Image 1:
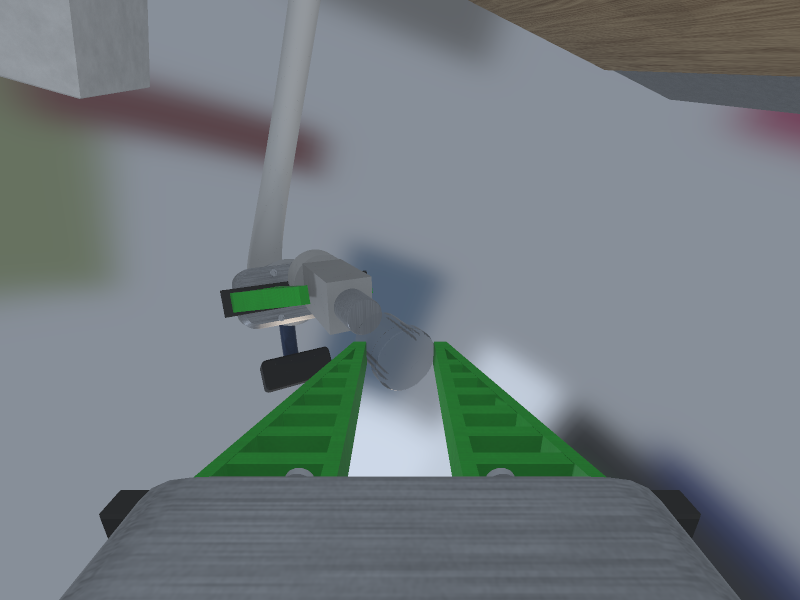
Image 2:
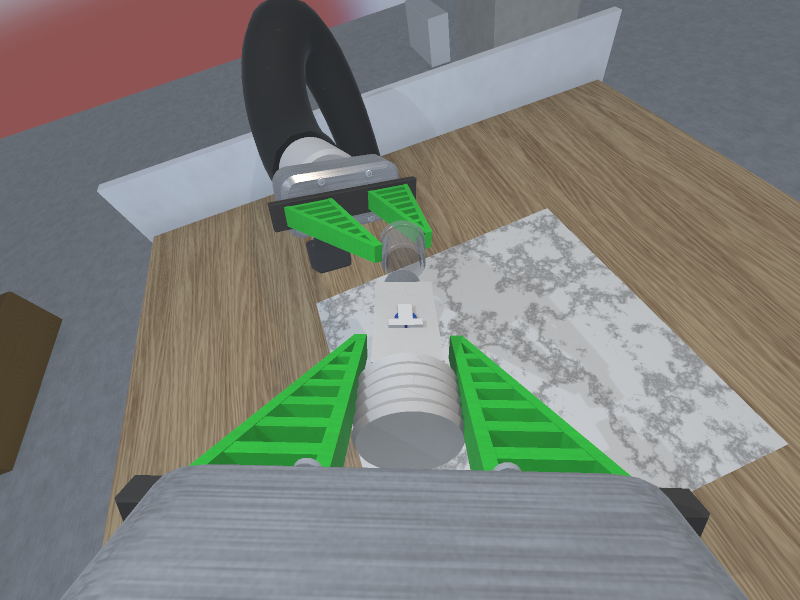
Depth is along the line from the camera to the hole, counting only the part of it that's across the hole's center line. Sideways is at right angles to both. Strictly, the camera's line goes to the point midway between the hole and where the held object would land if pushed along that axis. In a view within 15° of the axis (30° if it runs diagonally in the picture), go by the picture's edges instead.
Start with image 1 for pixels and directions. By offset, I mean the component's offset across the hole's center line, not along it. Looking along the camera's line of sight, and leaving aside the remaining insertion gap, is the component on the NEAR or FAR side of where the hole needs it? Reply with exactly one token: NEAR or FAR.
NEAR

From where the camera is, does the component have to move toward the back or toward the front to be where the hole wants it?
back

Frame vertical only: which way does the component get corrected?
Toward the bottom
